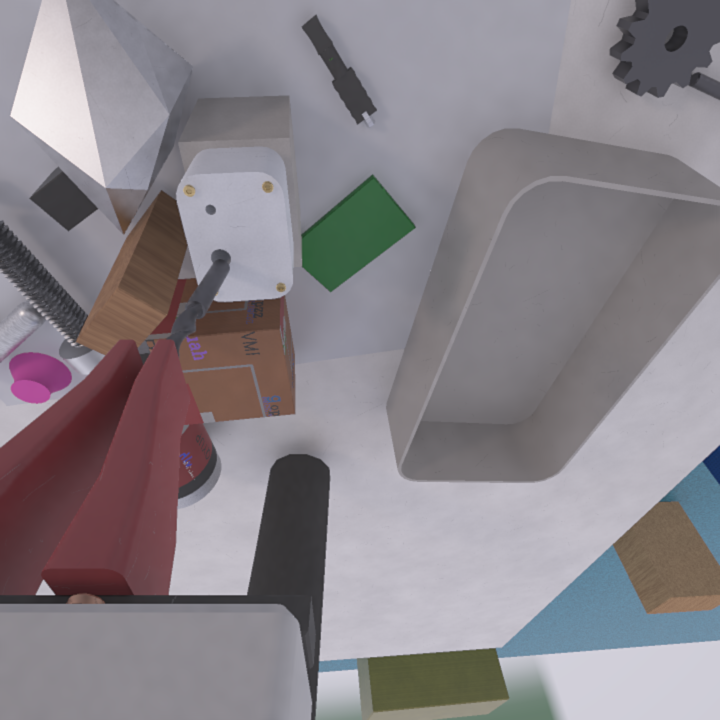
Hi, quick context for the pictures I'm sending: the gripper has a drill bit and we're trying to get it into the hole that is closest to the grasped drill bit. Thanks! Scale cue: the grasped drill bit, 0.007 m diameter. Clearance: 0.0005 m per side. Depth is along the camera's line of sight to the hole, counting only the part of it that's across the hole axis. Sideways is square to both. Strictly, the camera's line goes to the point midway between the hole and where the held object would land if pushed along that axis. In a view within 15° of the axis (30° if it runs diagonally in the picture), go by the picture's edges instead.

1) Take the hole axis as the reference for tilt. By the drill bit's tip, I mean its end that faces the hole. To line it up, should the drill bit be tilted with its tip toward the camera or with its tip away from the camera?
Tilt it 3° with its tip toward the camera.
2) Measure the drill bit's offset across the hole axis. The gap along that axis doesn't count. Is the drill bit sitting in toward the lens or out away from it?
out
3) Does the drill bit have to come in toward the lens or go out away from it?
in
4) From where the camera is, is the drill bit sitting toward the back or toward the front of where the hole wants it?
back
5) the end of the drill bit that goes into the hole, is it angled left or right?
right
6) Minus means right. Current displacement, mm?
-1.1 mm
